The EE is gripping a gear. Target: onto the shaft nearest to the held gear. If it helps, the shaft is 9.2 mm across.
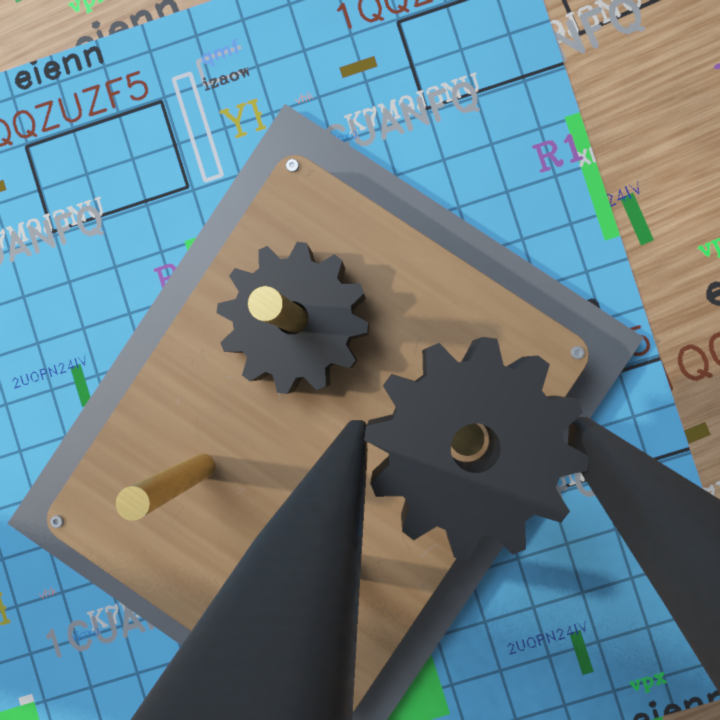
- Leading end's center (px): (466, 439)
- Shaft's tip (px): (467, 438)
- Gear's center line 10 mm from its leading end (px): (471, 443)
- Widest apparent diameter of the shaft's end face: 35 px
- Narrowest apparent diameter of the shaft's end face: 34 px
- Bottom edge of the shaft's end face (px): (467, 455)
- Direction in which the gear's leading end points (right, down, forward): [0.05, 0.01, 1.00]
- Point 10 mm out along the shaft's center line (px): (472, 442)
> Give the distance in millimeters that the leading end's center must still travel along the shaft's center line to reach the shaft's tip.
Can't tell exactly when looking along the axis: about 0 to 8 mm. A side view would settle it.
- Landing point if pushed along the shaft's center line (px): (466, 439)
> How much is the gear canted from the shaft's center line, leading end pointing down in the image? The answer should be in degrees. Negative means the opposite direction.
0
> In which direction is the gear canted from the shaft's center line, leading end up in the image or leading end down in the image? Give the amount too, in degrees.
0 degrees
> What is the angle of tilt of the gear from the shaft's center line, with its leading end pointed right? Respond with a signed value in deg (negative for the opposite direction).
0
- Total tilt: 0 degrees
